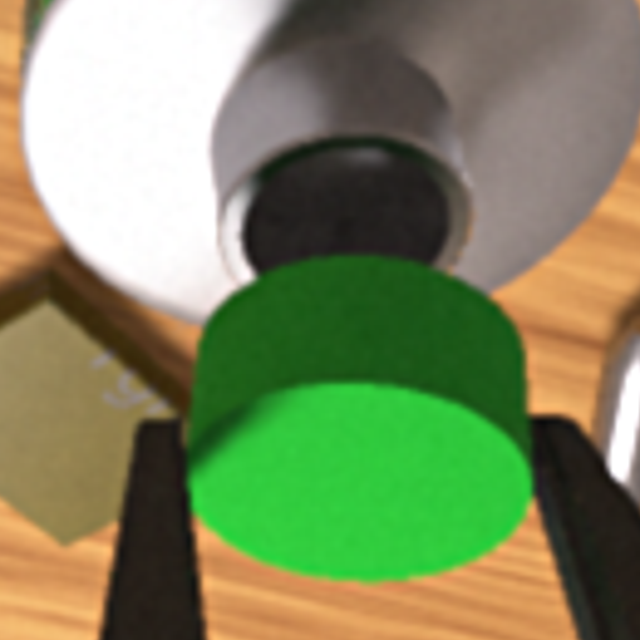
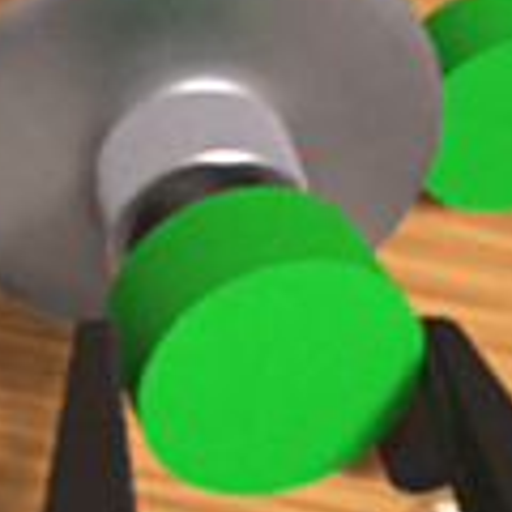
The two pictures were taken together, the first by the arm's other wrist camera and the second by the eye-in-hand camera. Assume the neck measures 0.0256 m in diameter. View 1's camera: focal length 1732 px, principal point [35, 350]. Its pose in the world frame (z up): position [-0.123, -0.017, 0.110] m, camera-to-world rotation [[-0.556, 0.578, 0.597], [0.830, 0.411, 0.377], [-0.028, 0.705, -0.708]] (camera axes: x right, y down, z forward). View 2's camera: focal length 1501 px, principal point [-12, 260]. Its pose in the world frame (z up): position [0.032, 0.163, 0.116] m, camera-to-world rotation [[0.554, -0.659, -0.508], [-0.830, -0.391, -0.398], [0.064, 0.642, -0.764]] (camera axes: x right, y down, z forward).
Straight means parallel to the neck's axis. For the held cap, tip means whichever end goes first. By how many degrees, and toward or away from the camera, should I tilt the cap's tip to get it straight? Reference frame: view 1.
4 degrees, away from the camera.
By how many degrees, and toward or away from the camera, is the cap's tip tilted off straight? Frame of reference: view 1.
4 degrees, toward the camera.
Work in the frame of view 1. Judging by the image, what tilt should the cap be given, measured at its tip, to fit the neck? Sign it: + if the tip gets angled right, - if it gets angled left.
-8°
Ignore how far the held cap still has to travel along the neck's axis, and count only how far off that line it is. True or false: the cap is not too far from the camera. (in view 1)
False
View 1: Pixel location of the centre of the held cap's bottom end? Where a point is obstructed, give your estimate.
[358, 363]
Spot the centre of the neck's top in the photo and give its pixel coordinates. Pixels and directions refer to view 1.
[344, 231]
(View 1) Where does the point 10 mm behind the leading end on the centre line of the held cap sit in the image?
[355, 447]
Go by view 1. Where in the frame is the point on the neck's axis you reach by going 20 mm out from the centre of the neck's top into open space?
[366, 374]
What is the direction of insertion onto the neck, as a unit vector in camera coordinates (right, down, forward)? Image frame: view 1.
[0.03, -0.71, 0.71]
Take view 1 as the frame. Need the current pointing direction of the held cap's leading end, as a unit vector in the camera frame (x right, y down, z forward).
[0.14, -0.77, 0.62]
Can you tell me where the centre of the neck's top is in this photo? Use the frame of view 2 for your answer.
[212, 241]
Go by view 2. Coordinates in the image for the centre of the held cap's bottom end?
[237, 303]
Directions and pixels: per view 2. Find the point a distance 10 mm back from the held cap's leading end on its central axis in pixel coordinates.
[266, 357]
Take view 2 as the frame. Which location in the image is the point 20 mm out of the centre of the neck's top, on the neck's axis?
[244, 354]
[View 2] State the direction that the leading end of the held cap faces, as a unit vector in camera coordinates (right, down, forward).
[-0.18, -0.55, 0.82]
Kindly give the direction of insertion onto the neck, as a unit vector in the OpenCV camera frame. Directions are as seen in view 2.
[-0.06, -0.64, 0.76]
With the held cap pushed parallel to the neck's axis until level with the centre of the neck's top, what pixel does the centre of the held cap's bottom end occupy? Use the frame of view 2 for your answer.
[212, 219]
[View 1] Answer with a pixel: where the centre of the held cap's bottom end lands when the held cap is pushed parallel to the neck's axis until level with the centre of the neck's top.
[343, 256]
